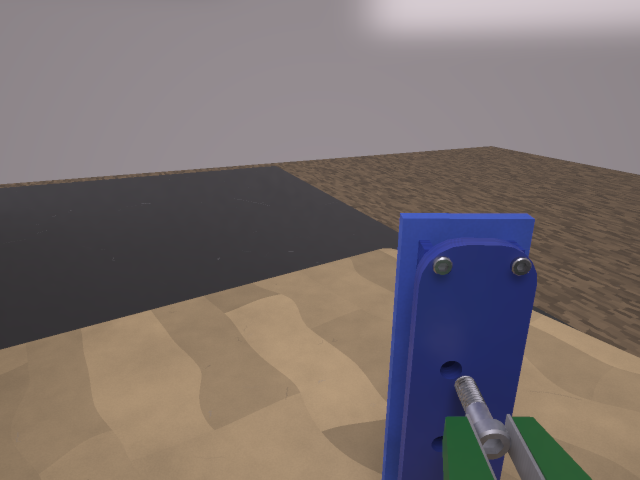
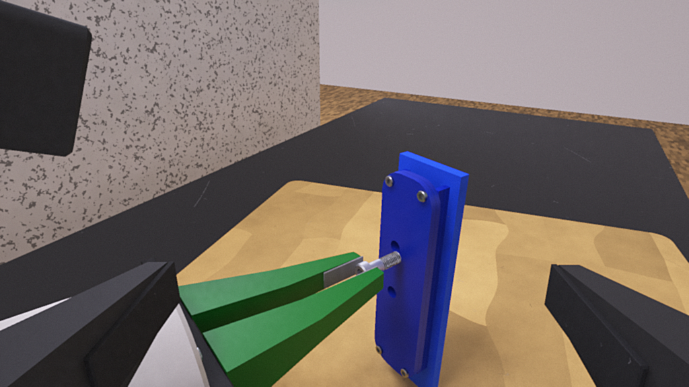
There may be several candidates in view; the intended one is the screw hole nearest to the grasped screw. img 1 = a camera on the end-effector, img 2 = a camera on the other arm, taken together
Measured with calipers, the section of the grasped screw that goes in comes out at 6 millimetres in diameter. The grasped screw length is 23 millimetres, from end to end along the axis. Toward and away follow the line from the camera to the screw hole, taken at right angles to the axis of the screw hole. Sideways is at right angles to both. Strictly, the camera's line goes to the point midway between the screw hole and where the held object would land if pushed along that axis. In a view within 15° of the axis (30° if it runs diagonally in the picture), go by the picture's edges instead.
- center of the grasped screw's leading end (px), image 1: (464, 383)
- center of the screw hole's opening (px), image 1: (451, 370)
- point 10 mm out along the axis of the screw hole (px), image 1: (461, 393)
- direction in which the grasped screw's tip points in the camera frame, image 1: [0.00, -0.36, 0.93]
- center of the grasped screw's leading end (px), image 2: (397, 257)
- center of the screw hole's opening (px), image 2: (395, 246)
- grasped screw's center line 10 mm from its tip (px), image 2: (381, 264)
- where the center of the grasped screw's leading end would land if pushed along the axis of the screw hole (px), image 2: (400, 255)
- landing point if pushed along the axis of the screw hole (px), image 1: (462, 379)
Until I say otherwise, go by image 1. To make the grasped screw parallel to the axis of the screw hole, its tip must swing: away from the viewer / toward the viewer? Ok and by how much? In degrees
away, 0.7 degrees
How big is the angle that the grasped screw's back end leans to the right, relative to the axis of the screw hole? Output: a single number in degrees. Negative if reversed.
-0.3
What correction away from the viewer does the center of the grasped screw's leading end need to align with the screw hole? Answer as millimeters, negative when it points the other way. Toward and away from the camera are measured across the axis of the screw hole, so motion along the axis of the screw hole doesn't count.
-4.6
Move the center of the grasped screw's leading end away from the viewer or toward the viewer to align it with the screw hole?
toward
